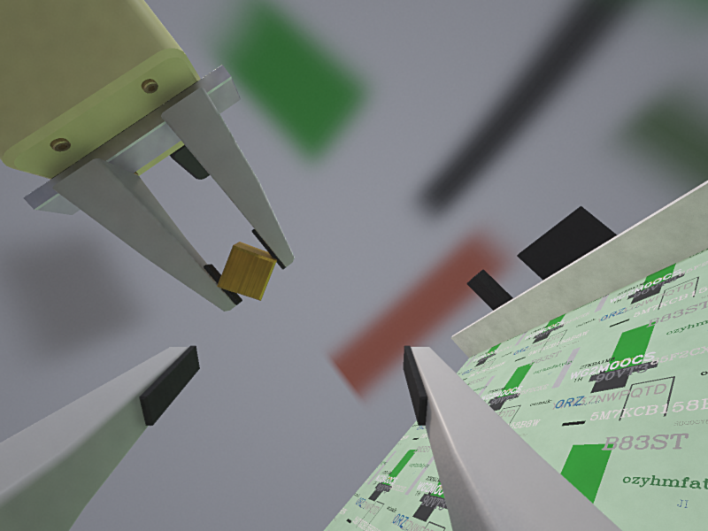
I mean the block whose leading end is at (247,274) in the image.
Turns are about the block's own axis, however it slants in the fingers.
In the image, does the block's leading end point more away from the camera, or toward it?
Toward
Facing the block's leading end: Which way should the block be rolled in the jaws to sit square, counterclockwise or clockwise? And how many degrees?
31° clockwise
